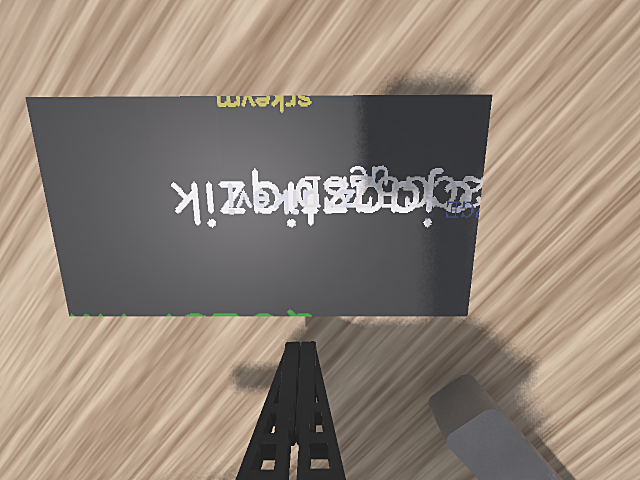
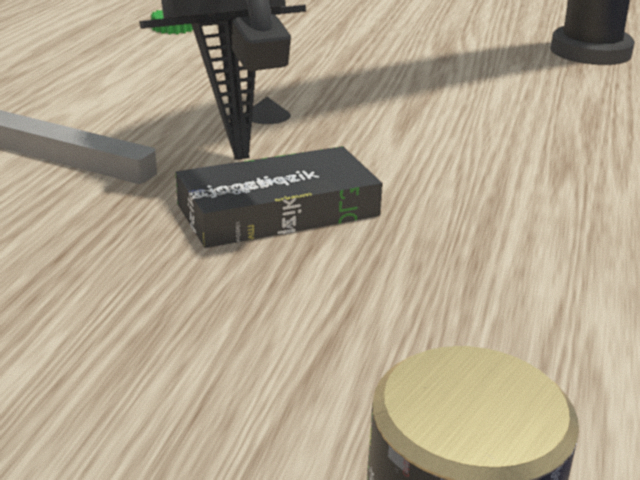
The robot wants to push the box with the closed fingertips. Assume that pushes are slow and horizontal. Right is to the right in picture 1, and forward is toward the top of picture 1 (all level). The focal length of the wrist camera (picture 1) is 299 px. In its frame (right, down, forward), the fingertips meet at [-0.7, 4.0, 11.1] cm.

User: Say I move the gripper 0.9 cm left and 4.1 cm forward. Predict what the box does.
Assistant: It slides along with almost no turn.
